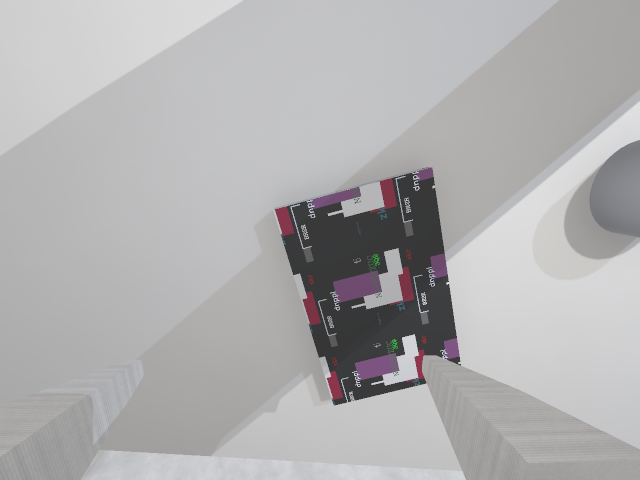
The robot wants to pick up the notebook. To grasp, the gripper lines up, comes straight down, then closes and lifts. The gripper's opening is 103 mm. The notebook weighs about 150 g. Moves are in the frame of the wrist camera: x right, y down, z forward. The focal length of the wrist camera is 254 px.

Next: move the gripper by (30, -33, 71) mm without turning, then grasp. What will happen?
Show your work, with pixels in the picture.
Open fingertips: (266, 259) and (424, 259)
Their height above the table: 7 mm
Way in: a finger hits the notebook at (427, 257).
Answer: A finger hits the notebook on the way in.

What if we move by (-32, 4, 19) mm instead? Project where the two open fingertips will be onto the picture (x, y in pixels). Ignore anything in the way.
(100, 353) and (334, 349)

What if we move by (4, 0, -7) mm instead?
(139, 378) and (443, 373)
